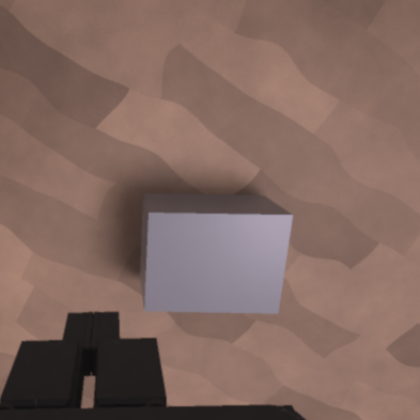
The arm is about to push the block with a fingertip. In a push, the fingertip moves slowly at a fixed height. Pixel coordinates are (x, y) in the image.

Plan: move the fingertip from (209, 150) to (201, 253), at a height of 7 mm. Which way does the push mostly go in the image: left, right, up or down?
down

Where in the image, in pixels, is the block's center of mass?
(207, 250)

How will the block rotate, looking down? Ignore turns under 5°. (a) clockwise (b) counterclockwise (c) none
c
